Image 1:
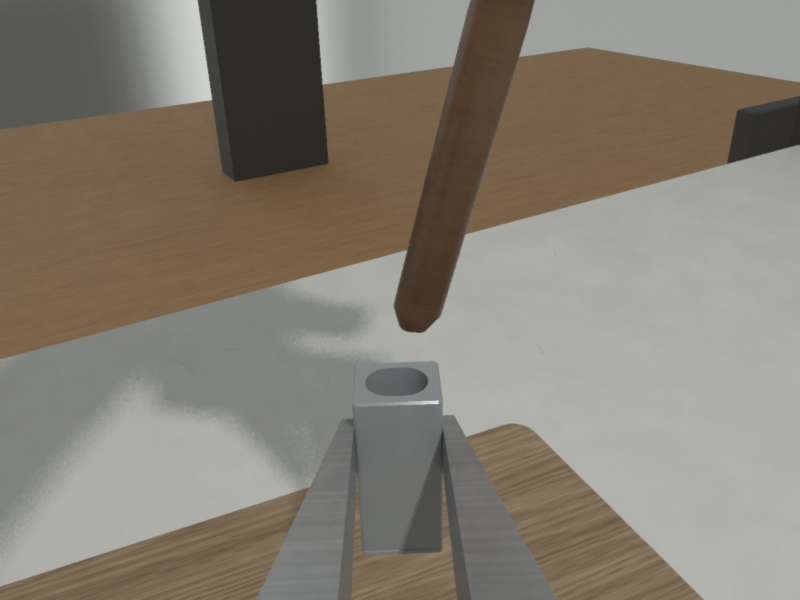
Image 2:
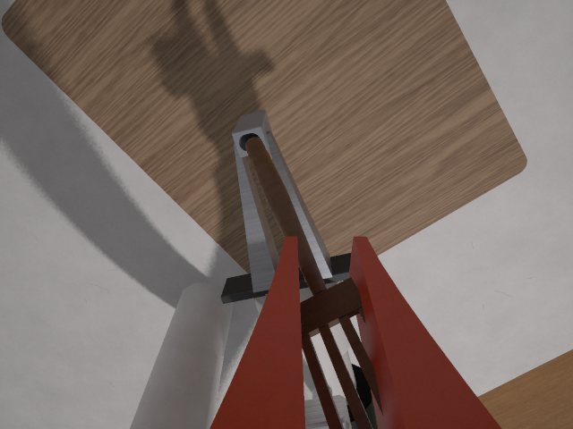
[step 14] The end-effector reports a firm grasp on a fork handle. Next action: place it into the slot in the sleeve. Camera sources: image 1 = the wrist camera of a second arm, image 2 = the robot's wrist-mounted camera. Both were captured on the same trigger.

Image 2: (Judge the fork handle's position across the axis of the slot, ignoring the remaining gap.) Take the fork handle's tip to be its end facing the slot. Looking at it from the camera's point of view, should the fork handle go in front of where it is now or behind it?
behind
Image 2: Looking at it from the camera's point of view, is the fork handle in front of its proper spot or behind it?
front
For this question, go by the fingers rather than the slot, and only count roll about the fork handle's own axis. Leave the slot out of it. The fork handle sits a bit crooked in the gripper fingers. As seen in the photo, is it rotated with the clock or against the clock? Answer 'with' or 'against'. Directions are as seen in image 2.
against
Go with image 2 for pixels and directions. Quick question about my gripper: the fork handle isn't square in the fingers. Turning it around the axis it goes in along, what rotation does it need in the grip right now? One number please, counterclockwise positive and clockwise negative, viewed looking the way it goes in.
-24°
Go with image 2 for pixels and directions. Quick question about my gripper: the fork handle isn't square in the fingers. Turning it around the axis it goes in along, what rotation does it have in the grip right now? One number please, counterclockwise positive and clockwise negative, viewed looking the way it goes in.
24°
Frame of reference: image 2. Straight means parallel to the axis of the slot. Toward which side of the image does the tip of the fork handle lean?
Left
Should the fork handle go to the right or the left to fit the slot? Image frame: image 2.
It should go to the left.
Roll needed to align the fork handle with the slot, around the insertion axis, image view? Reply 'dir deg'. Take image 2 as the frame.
cw 10
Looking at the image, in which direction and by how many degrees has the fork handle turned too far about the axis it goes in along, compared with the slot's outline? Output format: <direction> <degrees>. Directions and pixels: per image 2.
counterclockwise 10
